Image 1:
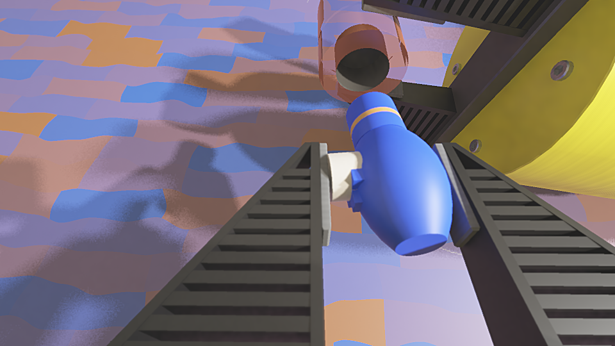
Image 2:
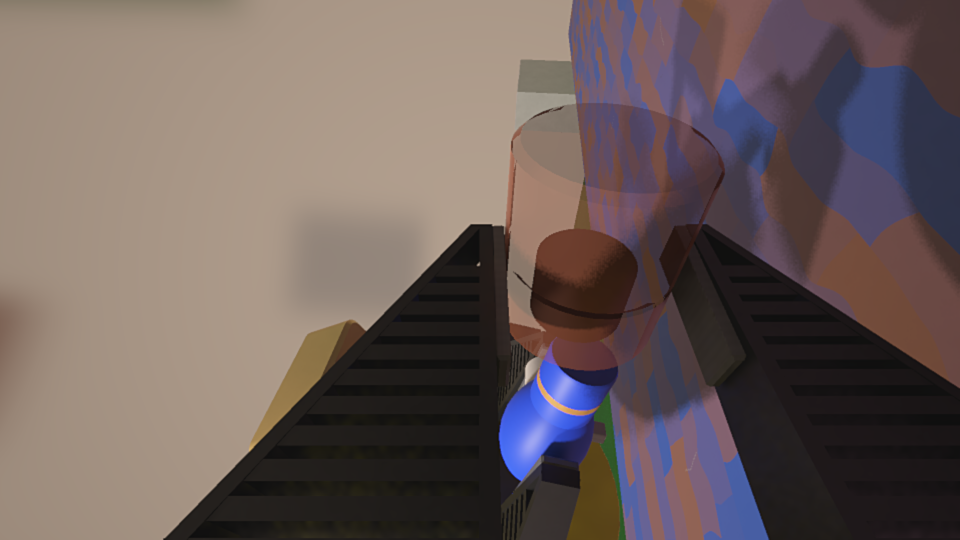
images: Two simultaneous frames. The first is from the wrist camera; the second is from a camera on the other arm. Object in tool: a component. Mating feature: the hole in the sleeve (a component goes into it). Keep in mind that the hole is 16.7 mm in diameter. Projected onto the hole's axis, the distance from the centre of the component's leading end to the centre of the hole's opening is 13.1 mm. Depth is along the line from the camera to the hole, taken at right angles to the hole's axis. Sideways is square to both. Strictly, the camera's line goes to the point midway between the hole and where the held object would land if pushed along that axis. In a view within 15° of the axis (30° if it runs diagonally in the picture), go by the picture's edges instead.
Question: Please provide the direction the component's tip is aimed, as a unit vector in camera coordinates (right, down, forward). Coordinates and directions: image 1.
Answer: [-0.09, -0.76, 0.64]

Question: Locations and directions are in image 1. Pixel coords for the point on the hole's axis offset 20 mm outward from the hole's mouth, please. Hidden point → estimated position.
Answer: [368, 120]

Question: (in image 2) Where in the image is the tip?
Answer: [584, 357]

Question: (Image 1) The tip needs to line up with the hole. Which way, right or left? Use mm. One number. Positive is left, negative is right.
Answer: 0

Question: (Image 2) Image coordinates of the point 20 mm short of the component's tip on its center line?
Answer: [554, 412]

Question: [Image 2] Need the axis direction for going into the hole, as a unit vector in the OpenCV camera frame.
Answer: [0.01, -0.73, -0.68]

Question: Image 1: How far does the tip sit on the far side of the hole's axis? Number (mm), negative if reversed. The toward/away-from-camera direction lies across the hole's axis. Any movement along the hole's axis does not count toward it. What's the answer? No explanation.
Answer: 4

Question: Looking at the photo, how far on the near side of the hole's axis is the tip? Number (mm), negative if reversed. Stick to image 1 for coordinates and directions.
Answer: -4

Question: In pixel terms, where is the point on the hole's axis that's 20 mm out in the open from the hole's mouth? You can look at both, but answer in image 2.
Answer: [559, 367]

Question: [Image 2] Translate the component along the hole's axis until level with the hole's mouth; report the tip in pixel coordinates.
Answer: [597, 315]

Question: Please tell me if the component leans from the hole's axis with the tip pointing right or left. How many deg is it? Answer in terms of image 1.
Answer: left, 8°

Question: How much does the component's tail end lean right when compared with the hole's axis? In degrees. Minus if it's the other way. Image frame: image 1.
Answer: 8

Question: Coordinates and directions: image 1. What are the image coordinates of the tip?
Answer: [369, 111]

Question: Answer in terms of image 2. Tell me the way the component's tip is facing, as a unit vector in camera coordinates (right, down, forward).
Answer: [0.20, -0.77, -0.61]

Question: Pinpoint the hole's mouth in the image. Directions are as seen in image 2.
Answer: [574, 306]

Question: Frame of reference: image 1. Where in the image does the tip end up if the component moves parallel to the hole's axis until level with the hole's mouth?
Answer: [365, 81]

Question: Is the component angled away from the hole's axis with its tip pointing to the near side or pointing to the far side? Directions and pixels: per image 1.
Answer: far side

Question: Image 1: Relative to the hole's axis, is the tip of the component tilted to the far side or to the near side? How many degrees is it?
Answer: far side, 8°

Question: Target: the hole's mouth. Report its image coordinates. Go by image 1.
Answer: [362, 71]

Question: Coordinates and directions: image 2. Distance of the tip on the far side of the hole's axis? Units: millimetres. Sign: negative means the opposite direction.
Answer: -1
